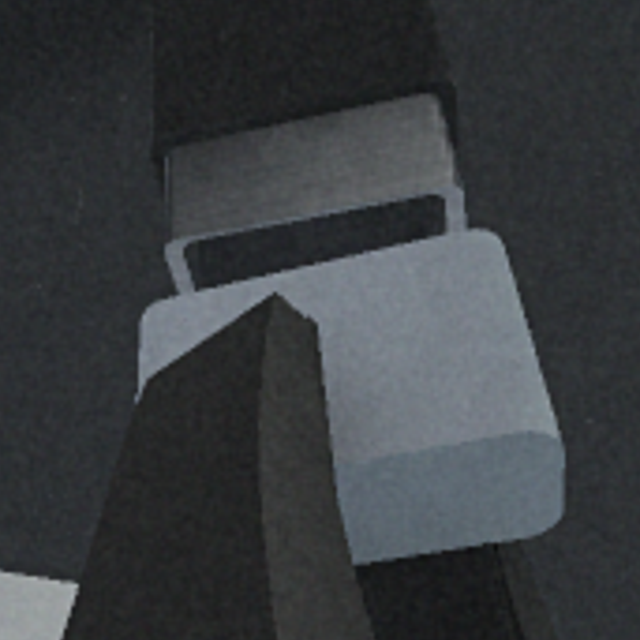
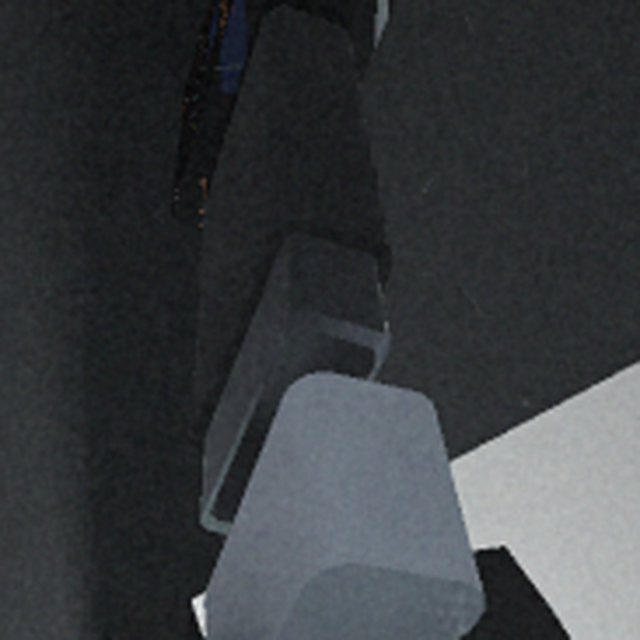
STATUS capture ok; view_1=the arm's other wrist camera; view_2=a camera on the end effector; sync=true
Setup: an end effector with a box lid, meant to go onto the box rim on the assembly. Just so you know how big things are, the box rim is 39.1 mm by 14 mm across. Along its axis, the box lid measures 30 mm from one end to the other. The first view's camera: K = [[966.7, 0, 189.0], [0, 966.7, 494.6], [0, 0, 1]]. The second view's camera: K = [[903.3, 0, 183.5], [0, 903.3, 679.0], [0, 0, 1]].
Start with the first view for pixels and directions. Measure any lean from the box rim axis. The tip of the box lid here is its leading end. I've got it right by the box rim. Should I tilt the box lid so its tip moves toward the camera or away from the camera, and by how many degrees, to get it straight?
Tip toward the camera, 3°
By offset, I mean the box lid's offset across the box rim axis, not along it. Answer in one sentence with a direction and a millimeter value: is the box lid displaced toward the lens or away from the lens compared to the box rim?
It is displaced 2.5 mm toward the lens.
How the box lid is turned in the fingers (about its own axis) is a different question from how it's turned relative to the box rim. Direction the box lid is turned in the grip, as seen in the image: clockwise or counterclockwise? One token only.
clockwise
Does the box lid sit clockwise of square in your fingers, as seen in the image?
Yes
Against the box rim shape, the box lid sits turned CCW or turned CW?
CCW
